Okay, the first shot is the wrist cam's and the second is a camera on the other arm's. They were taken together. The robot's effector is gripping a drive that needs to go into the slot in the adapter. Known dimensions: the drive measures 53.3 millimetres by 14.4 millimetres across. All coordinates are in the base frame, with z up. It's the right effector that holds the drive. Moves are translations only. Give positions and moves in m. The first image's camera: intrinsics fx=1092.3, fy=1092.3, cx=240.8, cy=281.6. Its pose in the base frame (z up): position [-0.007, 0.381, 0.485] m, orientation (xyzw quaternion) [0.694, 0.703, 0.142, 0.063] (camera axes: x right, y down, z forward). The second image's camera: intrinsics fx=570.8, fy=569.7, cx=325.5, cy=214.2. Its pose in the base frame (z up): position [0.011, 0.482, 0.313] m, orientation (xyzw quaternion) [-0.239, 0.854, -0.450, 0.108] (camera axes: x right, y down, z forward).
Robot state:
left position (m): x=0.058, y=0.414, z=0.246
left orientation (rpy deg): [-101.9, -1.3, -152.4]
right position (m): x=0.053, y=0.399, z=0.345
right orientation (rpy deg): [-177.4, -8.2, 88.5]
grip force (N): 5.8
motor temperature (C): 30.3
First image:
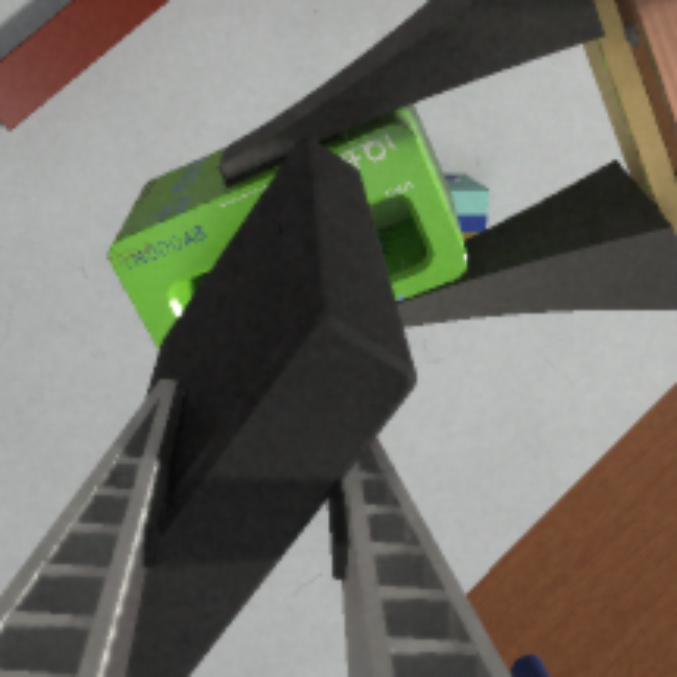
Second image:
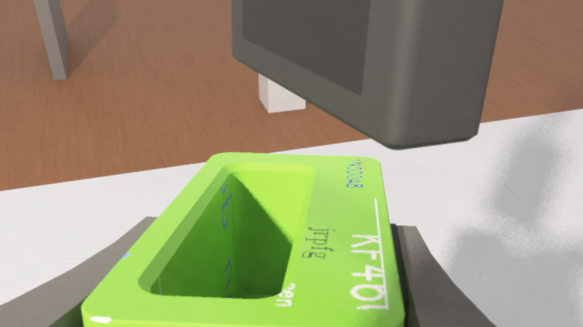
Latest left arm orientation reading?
[-101.9, -1.3, -152.4]
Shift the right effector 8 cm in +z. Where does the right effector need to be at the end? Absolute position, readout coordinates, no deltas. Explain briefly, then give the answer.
Now at x=0.053, y=0.399, z=0.345
Move by x=0.000, y=0.000, z=0.080
x: 0.053 + 0.000 = 0.053
y: 0.399 + 0.000 = 0.399
z: 0.345 + 0.080 = 0.425
Final answer: x=0.053, y=0.399, z=0.425
